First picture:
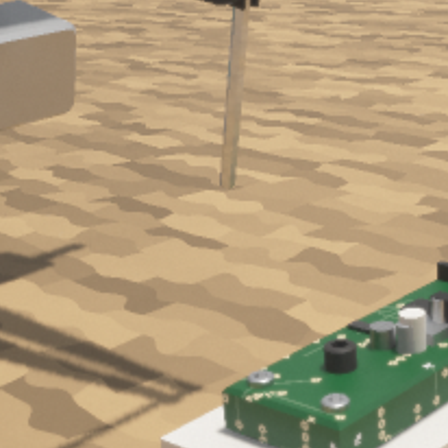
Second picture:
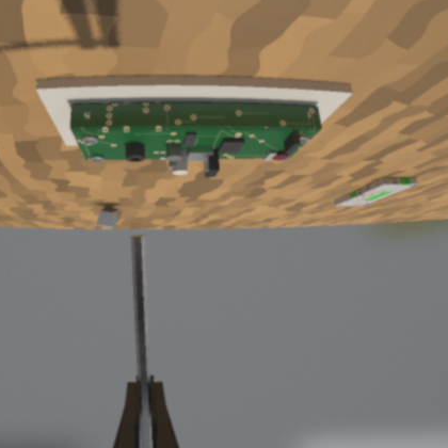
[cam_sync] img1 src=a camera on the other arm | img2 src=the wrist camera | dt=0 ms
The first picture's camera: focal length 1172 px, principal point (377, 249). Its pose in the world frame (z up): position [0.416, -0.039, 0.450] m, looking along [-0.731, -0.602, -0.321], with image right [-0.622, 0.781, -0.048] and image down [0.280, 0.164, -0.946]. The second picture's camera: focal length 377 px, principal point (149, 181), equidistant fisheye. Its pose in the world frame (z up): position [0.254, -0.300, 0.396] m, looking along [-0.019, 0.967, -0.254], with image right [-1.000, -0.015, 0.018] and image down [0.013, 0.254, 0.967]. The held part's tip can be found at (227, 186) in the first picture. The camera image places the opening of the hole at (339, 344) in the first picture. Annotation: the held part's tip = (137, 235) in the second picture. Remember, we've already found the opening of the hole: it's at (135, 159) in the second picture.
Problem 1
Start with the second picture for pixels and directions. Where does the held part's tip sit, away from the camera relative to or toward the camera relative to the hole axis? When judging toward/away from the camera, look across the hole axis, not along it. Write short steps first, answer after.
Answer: The second picture: tip at (137, 235), hole at (135, 159)
The first picture: tip at (227, 186), hole at (339, 344)
Let g be the gap along the axis, d the offset away from the second picture's camera, and s the offset to the right in the second picture
s ≈ 0.5 mm
In the second picture it looks 17.8 mm out along the axis: 0.95 g + 0.31 d = 17.8
In the first picture it looks -21.1 mm across the axis (right is positive): 0.74 d + 0.68 s = -21.1
Solving: g = 28.2 mm, d = -29.0 mm
So: Toward
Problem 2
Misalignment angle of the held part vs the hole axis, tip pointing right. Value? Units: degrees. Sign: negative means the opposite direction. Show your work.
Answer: Tip at (137, 235)
50 mm back along its center line: (146, 418)
If it were straight, that would be at (141, 436)
The difference has a component of 5.3 px right
At about 3.98 px/mm, that's 5.3 / 3.98 = 1.3 mm
Its tail end leans asin(1.3 / 50) = 1° that way, so its tip points left
So: -1
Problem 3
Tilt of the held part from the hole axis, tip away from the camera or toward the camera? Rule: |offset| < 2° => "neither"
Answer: Toward
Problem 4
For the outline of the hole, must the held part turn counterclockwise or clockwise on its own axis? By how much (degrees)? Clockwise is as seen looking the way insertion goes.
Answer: Unclear from this view: somewhere between 25° clockwise and 11° counterclockwise. A closer look or another angle would help.
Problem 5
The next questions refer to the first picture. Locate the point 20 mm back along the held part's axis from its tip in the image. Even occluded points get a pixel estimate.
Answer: (234, 93)
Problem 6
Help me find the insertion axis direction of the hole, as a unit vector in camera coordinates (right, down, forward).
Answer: [0.05, 0.95, 0.32]
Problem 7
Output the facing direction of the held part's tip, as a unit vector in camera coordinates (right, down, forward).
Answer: [-0.13, 0.90, 0.42]
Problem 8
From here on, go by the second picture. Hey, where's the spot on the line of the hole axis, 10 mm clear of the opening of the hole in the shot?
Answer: (135, 189)
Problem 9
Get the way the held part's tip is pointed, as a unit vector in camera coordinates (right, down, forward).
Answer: [-0.04, -1.00, 0.05]
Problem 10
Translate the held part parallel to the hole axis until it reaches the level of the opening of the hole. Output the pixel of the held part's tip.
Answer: (136, 124)
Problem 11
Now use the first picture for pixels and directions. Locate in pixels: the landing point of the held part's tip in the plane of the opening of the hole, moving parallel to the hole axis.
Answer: (238, 313)
